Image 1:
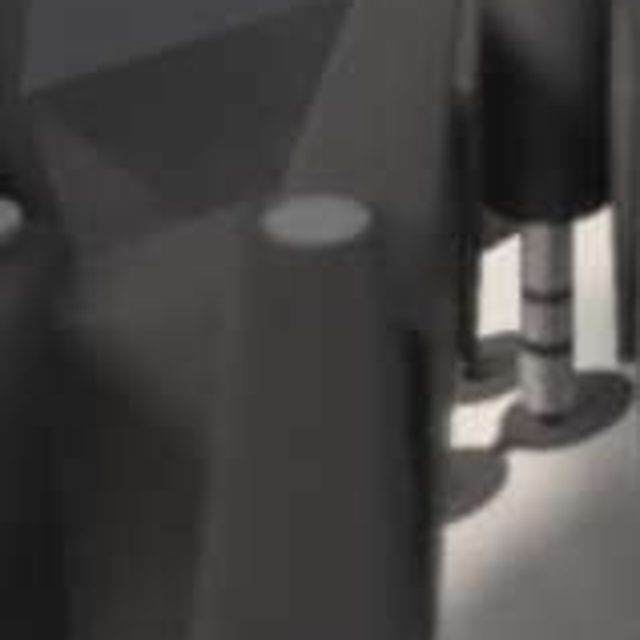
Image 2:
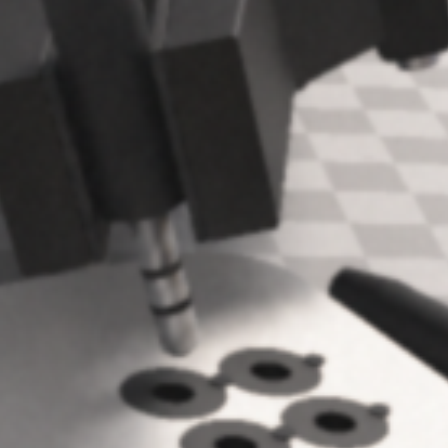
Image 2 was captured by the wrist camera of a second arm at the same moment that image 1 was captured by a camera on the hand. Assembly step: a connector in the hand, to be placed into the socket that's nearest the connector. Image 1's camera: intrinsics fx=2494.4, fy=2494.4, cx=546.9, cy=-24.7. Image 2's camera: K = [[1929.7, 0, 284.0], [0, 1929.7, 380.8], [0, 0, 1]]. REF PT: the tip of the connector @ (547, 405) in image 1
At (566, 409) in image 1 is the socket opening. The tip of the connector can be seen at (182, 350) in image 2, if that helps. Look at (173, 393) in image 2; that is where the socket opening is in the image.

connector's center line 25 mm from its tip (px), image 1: (547, 27)
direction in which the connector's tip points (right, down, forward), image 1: [0.00, 0.94, 0.34]
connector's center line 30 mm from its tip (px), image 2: (96, 18)
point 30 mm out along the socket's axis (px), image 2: (200, 54)
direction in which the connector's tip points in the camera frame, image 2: [0.20, 0.86, 0.47]
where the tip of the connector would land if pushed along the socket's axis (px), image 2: (180, 375)
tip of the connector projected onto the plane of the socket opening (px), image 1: (559, 438)
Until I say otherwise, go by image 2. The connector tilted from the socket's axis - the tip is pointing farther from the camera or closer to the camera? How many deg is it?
0 degrees
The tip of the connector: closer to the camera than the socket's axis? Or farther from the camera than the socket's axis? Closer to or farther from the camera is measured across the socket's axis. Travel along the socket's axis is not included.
farther
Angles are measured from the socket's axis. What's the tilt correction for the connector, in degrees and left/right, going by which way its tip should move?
17° left
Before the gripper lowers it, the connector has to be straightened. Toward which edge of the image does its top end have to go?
Right
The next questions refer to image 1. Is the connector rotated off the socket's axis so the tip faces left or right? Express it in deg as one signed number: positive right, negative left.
-17
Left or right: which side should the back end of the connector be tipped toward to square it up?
Left
